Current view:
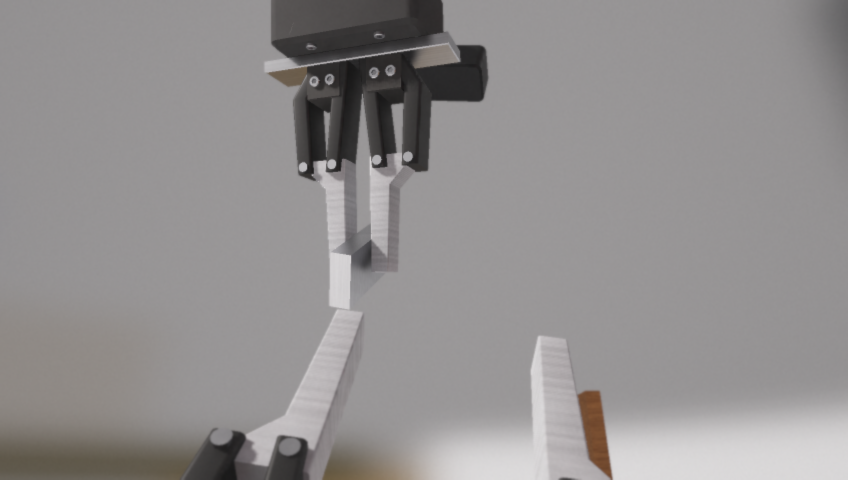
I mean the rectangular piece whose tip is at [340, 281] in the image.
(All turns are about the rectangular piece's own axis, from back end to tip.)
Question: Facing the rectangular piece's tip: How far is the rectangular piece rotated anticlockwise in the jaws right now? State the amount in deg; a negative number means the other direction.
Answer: -12
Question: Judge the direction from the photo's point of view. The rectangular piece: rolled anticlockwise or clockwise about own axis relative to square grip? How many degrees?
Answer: clockwise, 12°
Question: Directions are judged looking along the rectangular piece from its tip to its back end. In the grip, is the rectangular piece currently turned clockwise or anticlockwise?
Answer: clockwise
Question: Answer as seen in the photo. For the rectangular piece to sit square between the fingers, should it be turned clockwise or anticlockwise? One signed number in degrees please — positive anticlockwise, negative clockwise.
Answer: 12
